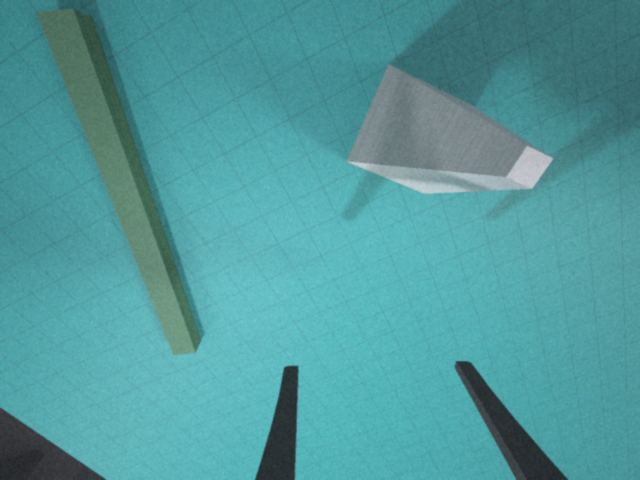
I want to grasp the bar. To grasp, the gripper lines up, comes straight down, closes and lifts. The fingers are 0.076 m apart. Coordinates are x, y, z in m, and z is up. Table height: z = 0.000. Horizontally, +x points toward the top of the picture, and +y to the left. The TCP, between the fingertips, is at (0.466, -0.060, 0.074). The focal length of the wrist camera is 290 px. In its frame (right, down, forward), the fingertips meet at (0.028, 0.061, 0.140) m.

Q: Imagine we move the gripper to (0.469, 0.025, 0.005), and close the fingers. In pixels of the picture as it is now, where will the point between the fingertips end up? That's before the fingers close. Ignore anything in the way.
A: (233, 284)

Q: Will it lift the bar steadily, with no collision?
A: No

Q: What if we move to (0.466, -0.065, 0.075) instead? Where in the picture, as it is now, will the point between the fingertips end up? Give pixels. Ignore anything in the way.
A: (388, 366)

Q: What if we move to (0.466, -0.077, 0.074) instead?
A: (412, 365)
